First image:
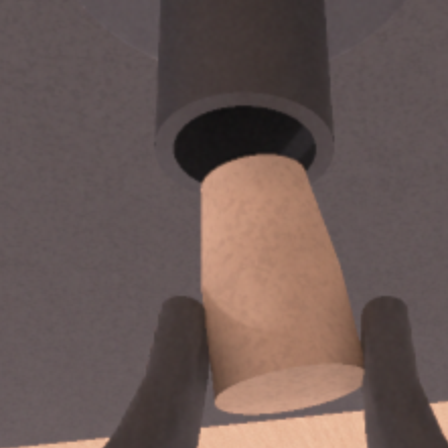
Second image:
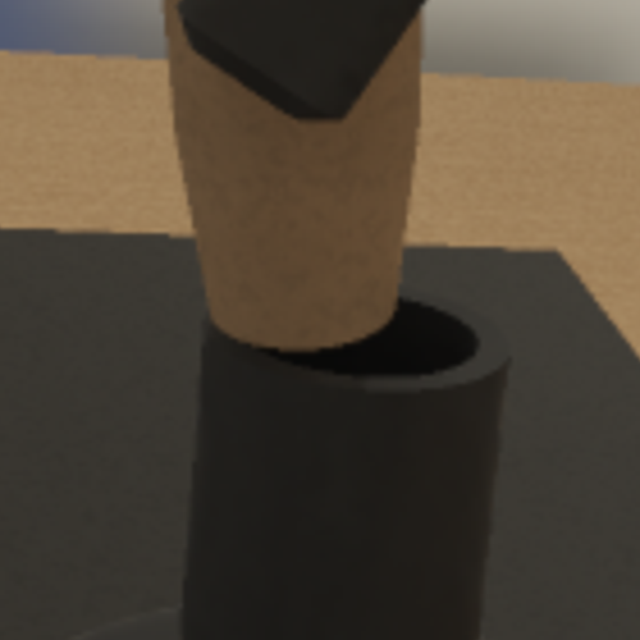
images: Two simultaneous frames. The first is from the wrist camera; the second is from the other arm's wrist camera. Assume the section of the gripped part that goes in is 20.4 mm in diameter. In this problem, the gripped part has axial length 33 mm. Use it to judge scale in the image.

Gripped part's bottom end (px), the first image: (253, 183)
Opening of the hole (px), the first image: (245, 152)
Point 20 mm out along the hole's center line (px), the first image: (246, 270)
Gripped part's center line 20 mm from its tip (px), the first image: (276, 304)
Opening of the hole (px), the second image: (357, 331)
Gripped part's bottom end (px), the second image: (302, 304)
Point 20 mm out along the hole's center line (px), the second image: (378, 107)
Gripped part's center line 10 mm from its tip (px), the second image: (299, 198)
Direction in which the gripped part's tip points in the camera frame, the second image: [0.03, 0.95, 0.32]
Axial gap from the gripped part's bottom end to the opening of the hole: 2.3 mm
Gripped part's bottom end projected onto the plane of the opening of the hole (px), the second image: (300, 329)
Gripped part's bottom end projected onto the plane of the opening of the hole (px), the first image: (253, 171)
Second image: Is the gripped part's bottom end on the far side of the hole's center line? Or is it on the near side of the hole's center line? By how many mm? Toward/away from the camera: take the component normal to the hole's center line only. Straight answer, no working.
0.9 mm to the near side
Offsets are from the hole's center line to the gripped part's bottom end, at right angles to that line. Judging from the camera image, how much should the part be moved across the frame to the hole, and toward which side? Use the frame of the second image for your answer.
4.9 mm toward the right
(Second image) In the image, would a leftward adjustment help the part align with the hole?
No
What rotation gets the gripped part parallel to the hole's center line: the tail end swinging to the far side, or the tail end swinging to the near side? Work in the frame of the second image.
Far side
